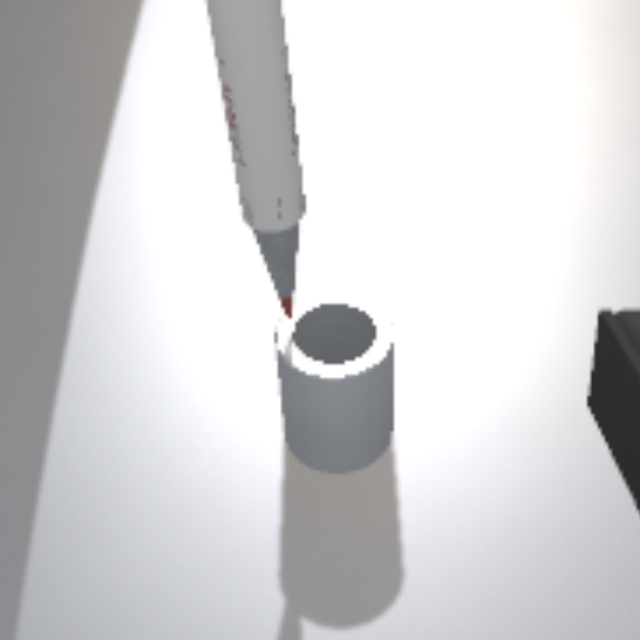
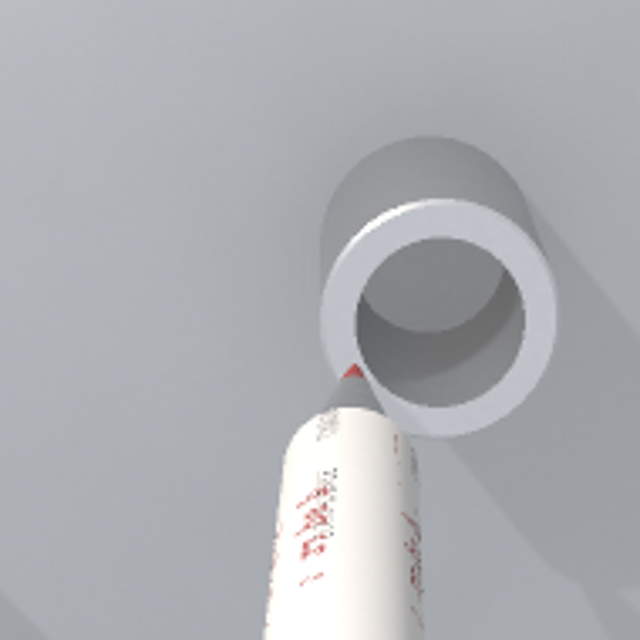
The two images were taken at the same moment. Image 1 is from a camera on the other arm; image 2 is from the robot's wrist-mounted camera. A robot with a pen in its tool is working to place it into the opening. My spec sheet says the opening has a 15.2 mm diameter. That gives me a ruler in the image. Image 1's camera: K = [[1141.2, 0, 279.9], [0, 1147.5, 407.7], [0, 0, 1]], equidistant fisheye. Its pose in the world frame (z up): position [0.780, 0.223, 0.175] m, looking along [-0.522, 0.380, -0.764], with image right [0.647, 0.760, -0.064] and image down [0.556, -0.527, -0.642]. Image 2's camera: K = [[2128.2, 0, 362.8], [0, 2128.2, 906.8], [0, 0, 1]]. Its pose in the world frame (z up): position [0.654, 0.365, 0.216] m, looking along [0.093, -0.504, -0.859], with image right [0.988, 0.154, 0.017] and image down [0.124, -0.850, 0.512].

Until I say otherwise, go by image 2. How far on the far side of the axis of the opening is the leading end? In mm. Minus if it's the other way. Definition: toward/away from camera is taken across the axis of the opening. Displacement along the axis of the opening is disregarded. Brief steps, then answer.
Image 2: leading end at [354, 370], opening at [440, 324]
Image 1: leading end at [288, 316], opening at [334, 332]
Let g be the gap along the axis, d the offset away from image 2's camera, and s the offset to the right in image 2
s ≈ -8.0 mm
In image 2 it looks 2.5 mm out along the axis: 0.27 g + 0.96 d + 0.07 s = 2.5
In image 1 it looks 3.3 mm out along the axis: 0.69 g - 0.6 d - 0.41 s = 3.3
Solving: g = 2.3 mm, d = 2.6 mm
Answer: 2.6

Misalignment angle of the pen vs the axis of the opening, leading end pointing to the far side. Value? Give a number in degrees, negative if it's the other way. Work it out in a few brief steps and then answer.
If it were straight, the pen would be seen about 17° from end-on
It's seen about 18° from end-on
Its tail end leans 18 - 17 = 1° to the far side, so its leading end points to the near side
Answer: -1

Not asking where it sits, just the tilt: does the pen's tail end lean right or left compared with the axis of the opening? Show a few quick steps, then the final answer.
Leading end at [354, 370]
50 mm back along its center line: [345, 605]
If it were straight, that would be at [364, 585]
The difference has a component of 21.1 px left
At about 14.53 px/mm, that's 21.1 / 14.53 = 1.5 mm
Its tail end leans asin(1.5 / 50) = 2° that way, so its leading end points right
Answer: left

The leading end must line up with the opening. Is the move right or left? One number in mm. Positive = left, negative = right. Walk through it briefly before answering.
Leading end at [354, 370], opening at [440, 324]
Gap along the axis ≈ 2.3 mm
Pushed straight in, it lands at [354, 362]
Its miss has a component of 89.5 px left
Scale that way ≈ 11.2 px/mm
Offset = 89.5 / 11.2 = 8.0 mm
Answer: -8.0
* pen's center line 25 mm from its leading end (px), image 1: [273, 209]
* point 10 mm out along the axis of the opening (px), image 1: [332, 292]
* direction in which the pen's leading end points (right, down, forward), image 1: [0.10, 0.64, 0.76]
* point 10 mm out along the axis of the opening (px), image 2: [445, 356]
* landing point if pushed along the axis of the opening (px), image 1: [289, 325]
